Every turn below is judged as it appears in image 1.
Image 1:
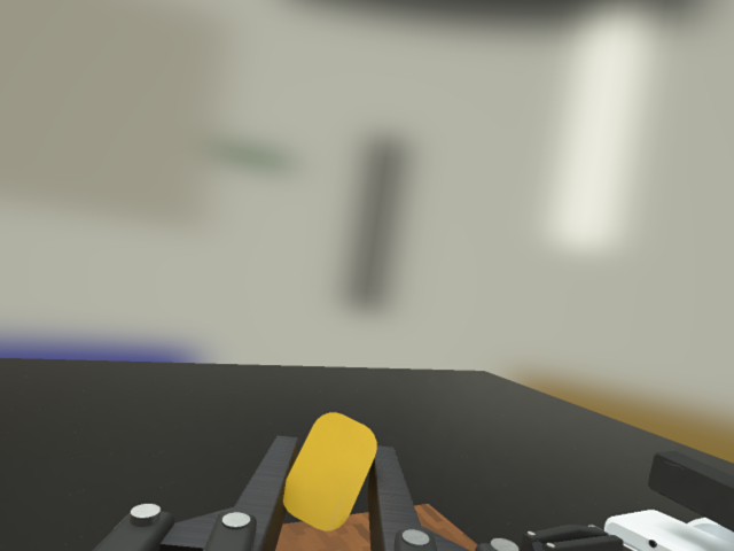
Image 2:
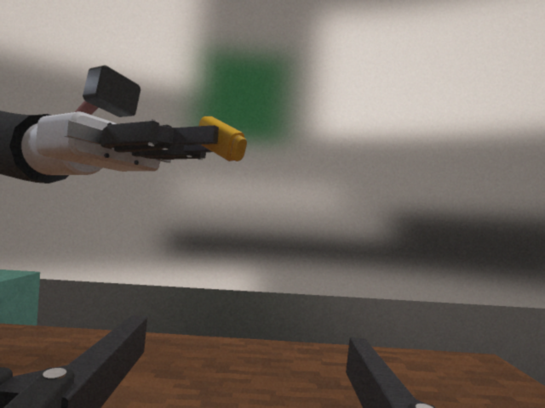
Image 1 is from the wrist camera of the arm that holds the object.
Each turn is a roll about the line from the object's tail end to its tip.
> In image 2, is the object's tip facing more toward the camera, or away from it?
Toward
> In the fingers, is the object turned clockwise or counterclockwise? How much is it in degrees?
Clockwise, 20°
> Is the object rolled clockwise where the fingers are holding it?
Yes
